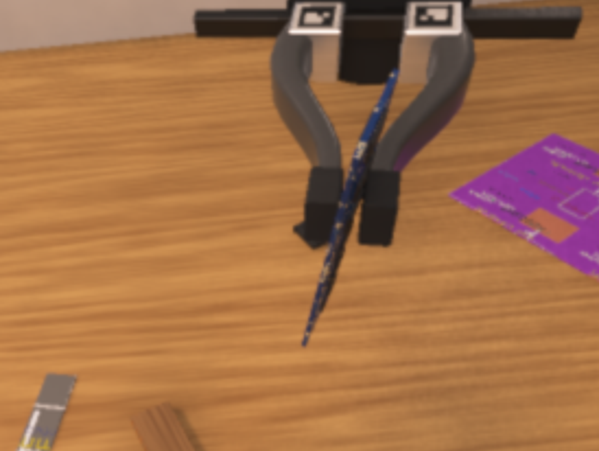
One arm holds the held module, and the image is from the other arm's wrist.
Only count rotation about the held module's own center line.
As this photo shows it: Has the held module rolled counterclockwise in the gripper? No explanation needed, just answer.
no
